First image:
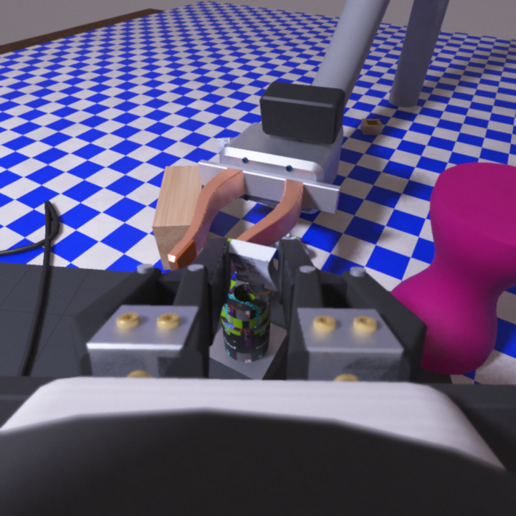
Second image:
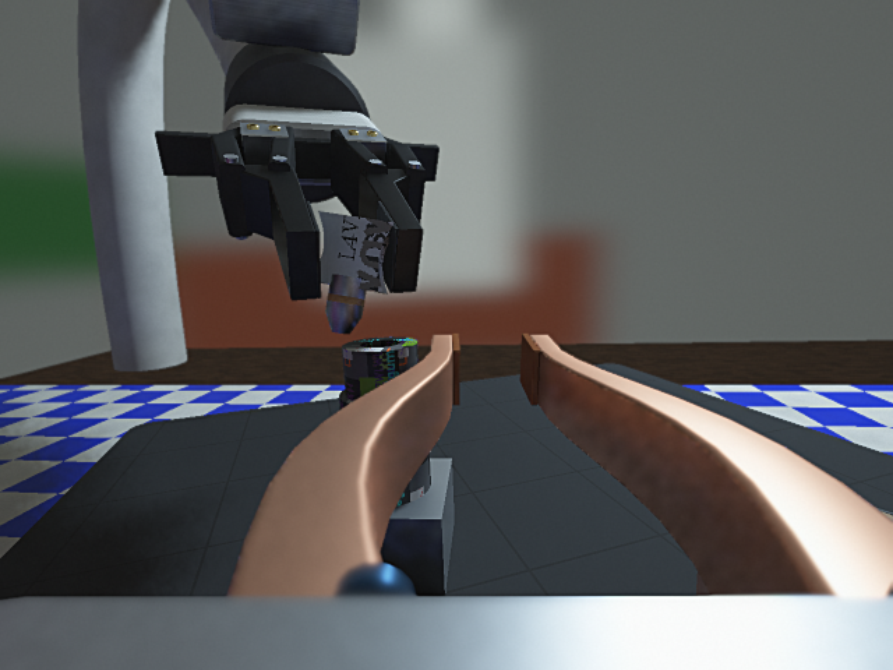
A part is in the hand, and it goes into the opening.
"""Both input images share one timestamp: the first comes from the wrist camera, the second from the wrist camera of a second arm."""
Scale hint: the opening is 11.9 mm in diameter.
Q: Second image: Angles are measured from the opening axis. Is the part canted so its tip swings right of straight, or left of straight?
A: Left
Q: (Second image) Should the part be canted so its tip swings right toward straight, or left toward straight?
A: Right
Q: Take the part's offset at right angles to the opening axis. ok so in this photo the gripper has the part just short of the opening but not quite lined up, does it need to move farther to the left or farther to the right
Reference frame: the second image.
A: farther to the right
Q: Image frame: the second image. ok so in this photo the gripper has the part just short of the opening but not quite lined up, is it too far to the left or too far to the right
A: too far to the left
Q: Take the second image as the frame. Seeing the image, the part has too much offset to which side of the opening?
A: The left
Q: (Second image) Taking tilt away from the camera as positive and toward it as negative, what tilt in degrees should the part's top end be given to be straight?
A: -6°
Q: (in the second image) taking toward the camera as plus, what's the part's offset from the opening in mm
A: -3.2 mm
